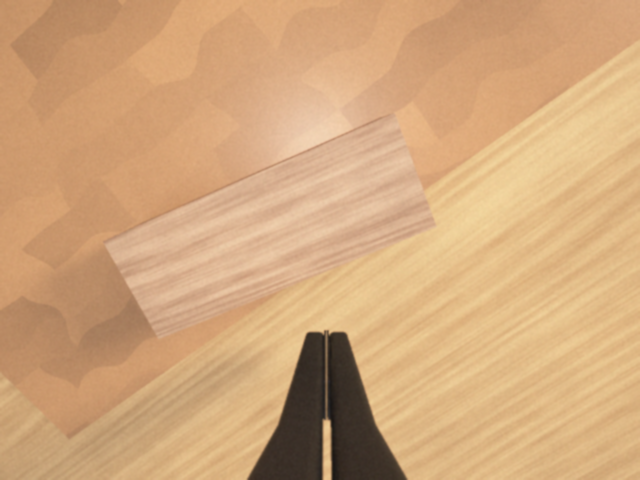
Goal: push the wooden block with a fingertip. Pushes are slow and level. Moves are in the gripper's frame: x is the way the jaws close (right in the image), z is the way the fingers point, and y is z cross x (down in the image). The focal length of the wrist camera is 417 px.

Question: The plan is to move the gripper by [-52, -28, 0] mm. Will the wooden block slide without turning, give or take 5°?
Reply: No.
